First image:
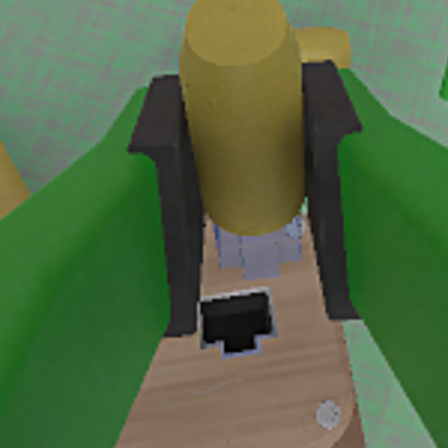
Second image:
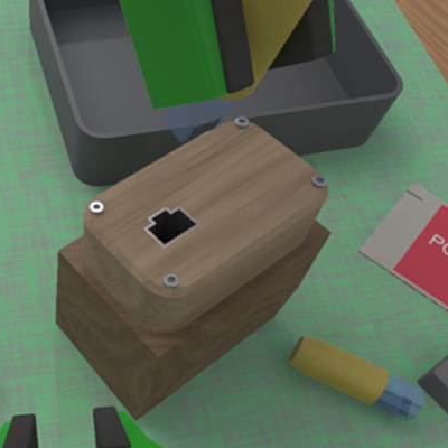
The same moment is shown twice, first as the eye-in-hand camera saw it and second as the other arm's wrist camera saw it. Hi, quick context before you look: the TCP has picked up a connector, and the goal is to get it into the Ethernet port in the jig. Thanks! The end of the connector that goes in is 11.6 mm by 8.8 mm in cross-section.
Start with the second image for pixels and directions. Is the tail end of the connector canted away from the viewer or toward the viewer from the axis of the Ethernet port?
Toward

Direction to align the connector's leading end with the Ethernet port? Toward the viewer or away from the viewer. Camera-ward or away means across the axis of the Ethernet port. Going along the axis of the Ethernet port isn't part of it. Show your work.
Tip at (192, 123), Ethernet port at (171, 226)
Gap along the axis ≈ 38.5 mm
Pushed straight in, it lands at (167, 235)
Its miss has a component of 9.6 px toward the viewer
Scale that way ≈ 2.75 px/mm
Offset = 9.6 / 2.75 = 3.5 mm
So: Away

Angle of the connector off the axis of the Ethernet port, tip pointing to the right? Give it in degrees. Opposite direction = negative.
-13

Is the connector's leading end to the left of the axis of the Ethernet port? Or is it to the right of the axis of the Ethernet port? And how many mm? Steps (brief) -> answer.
Tip at (192, 123), Ethernet port at (171, 226)
Gap along the axis ≈ 38.5 mm
Pushed straight in, it lands at (167, 235)
Its miss has a component of 2.0 px to the left
Scale that way ≈ 3.58 px/mm
Offset = 2.0 / 3.58 = 0.6 mm
So: Left, 0.6 mm
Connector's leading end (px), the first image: (259, 244)
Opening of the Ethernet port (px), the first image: (236, 317)
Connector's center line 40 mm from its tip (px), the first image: (240, 71)
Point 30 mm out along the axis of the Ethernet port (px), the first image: (239, 274)
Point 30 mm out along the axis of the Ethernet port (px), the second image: (190, 143)
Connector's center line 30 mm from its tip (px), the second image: (257, 4)
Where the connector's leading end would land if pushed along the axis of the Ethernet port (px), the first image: (251, 304)

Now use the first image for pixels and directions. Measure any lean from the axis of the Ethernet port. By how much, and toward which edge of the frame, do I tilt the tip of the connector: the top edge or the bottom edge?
13° toward the top edge

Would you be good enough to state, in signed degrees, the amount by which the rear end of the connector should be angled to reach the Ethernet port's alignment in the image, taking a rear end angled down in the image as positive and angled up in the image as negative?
+13°
